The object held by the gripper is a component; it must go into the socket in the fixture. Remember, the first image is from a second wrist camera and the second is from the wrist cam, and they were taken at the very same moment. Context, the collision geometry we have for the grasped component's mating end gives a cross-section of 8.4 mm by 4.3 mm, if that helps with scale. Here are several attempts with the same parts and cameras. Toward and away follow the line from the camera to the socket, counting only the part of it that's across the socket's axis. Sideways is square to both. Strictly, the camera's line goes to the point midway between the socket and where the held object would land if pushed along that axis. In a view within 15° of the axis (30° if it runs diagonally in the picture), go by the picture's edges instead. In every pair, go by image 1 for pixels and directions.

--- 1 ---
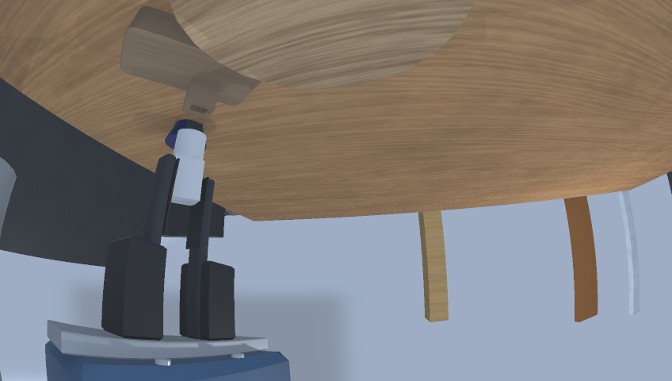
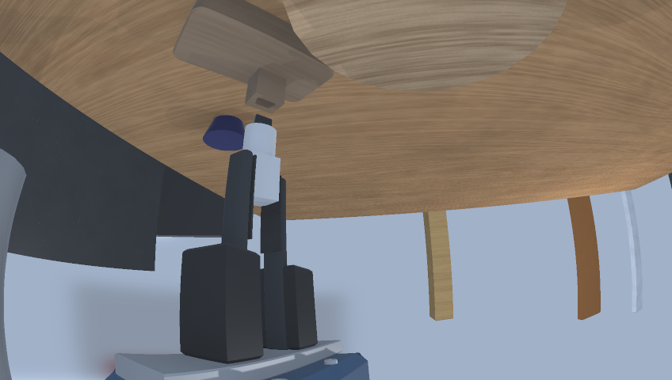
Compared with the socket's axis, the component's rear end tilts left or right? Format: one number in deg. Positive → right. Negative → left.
-0.3

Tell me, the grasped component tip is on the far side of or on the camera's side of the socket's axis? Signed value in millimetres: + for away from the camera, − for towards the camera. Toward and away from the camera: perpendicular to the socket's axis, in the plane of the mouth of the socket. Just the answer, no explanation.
0.4

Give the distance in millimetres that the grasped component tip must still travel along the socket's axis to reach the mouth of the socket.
7.8 mm

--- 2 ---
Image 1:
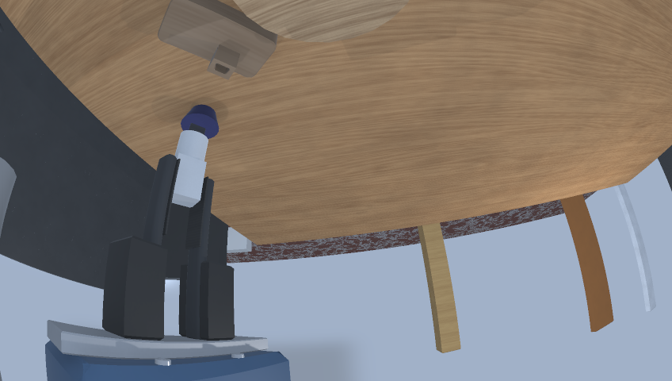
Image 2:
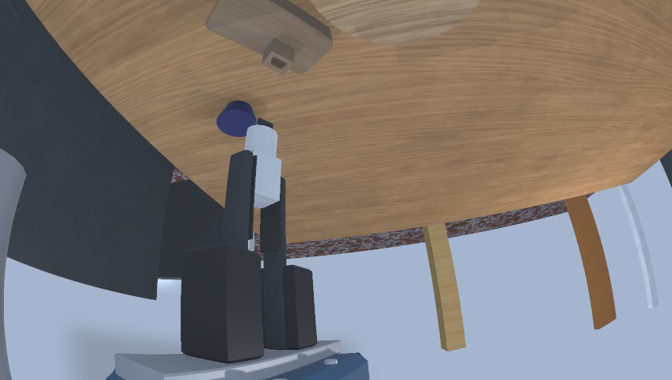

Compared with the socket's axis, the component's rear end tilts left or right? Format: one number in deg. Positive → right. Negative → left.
-0.2

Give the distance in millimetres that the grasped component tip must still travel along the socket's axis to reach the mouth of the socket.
45.7 mm
